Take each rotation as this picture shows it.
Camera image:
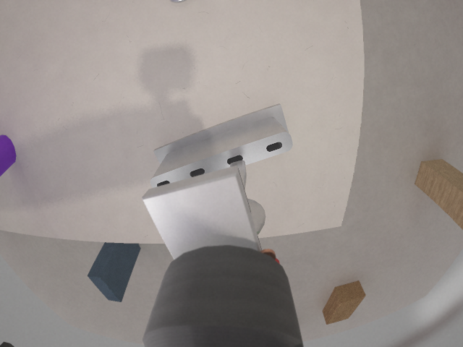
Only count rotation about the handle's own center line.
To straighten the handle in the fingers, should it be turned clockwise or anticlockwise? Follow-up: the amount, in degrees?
0.0°
